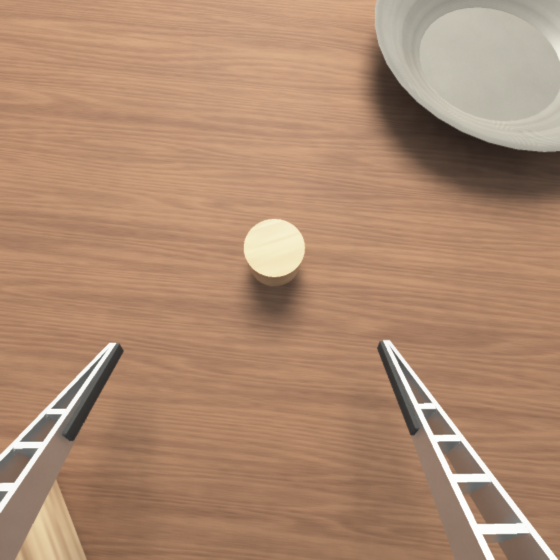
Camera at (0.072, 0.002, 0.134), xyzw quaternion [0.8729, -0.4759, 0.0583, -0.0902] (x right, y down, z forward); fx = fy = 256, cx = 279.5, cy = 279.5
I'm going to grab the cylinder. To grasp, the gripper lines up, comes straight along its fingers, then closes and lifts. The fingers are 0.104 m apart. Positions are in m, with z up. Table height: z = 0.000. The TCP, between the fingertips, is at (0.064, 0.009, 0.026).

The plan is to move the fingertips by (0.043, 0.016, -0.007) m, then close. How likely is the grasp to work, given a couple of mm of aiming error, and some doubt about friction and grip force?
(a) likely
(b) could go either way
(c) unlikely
a

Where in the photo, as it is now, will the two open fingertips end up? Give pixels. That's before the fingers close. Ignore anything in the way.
(162, 247) and (384, 246)

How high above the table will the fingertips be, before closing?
0.019 m

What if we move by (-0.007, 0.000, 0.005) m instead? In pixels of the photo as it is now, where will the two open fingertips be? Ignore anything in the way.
(101, 364) and (374, 361)

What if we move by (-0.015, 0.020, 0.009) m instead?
(37, 353) and (321, 350)

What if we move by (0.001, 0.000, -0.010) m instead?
(136, 344) and (370, 341)

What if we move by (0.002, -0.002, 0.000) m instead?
(130, 344) and (385, 342)

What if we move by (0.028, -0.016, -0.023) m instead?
(210, 314) and (413, 313)
